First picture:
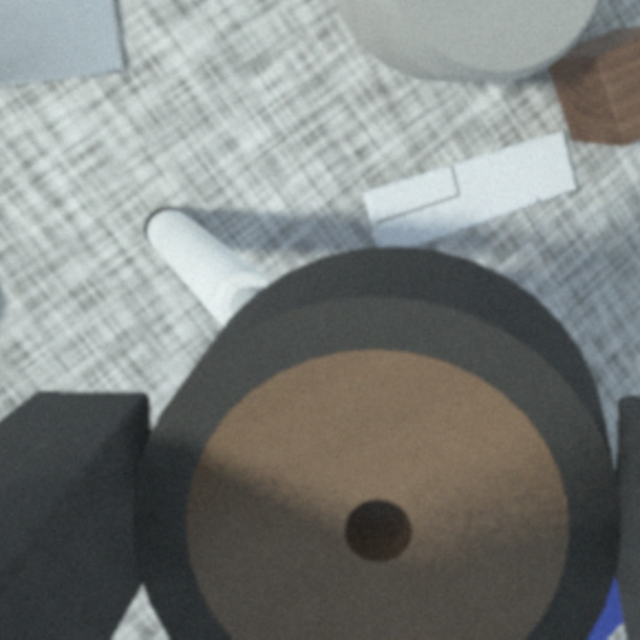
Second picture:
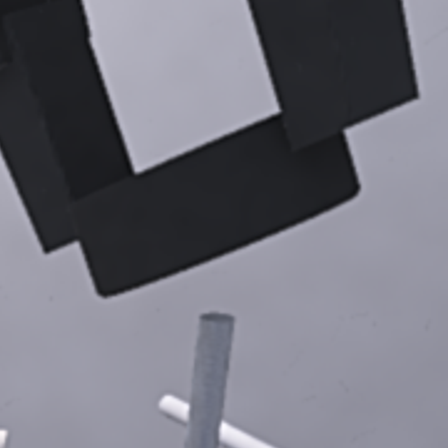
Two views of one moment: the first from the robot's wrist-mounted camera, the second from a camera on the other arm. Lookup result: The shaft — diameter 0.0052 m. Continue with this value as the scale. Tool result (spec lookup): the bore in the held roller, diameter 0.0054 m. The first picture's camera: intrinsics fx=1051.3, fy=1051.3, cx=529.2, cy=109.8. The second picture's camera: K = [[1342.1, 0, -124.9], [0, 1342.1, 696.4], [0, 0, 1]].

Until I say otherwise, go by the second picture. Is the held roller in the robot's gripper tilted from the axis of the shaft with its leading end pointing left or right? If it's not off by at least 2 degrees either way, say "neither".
right

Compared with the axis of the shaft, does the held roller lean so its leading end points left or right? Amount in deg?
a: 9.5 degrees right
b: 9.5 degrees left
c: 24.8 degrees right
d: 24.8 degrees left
c

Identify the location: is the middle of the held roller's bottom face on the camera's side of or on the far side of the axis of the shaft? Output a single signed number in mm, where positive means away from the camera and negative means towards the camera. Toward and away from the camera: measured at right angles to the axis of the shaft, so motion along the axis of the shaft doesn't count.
-1.4

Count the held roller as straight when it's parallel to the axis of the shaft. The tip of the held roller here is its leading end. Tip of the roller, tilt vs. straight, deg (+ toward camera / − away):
9.1°
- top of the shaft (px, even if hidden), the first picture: (354, 403)
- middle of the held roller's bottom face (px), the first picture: (397, 445)
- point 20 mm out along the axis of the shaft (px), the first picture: (425, 469)
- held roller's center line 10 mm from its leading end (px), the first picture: (384, 503)
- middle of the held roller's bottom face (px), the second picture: (226, 247)
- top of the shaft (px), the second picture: (217, 317)
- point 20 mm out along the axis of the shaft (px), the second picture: (235, 174)
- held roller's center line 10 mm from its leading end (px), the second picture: (204, 178)
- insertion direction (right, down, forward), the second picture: [0.01, 0.86, 0.51]
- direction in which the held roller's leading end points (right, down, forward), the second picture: [0.38, 0.89, 0.25]
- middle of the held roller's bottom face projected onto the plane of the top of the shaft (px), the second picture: (217, 320)
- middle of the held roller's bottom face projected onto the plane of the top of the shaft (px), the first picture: (363, 413)
